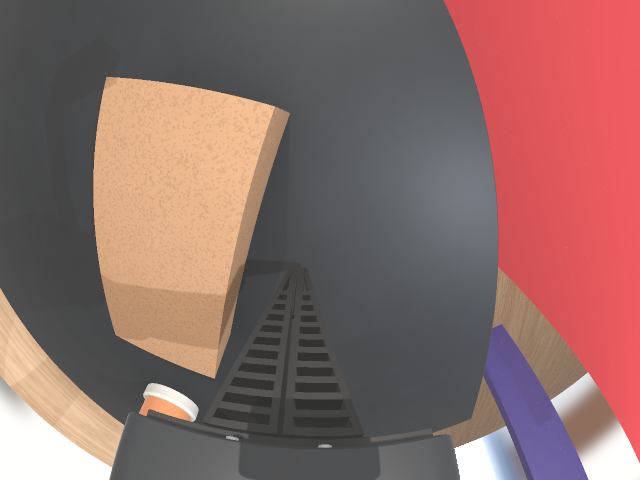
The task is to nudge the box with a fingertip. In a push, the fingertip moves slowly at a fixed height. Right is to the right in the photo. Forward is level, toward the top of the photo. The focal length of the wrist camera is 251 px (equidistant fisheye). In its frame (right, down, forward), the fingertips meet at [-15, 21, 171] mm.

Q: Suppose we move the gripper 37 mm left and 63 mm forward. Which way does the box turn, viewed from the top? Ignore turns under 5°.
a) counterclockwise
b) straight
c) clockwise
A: a
